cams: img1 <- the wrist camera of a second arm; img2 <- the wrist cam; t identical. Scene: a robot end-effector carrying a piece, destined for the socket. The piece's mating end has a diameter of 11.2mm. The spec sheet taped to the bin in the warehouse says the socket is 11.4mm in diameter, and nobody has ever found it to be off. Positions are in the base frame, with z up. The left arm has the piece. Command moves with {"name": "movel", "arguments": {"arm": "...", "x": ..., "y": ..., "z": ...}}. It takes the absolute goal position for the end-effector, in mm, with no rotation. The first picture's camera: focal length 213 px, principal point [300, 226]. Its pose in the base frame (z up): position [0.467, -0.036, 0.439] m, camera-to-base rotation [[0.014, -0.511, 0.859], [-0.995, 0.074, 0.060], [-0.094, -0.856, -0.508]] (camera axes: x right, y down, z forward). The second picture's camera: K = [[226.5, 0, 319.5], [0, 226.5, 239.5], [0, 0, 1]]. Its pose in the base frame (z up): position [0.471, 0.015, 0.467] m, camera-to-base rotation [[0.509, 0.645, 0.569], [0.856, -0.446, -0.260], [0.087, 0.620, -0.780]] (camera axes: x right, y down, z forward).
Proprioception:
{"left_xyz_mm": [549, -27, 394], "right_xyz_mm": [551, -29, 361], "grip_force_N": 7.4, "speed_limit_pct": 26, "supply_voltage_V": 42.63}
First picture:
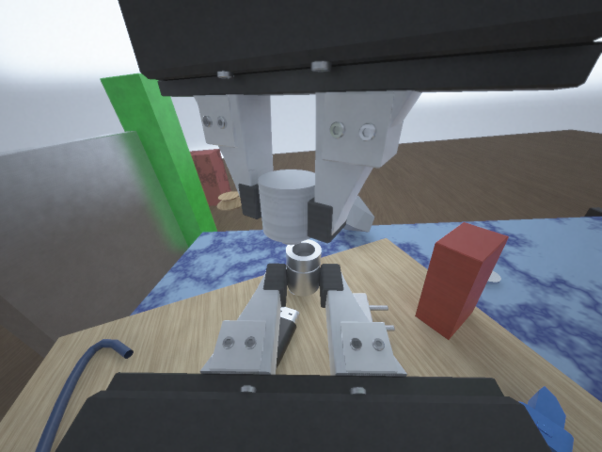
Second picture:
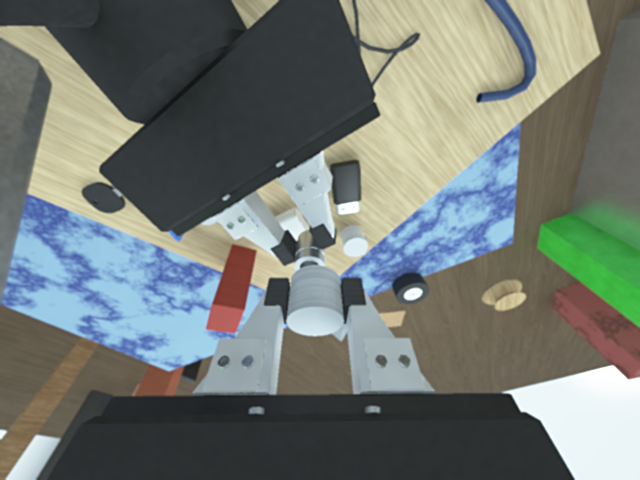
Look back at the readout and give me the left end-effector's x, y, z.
[549, -27, 394]
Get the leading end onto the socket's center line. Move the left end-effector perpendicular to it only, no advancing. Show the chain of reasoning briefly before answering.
Now at [549, -27, 394]
Move by [3, -6, 0]
x: 549 + 3 = 552
y: -27 - 6 = -33
z: 394 + 0 = 394
Final answer: {"name": "movel", "arguments": {"arm": "left", "x": 552, "y": -33, "z": 394}}
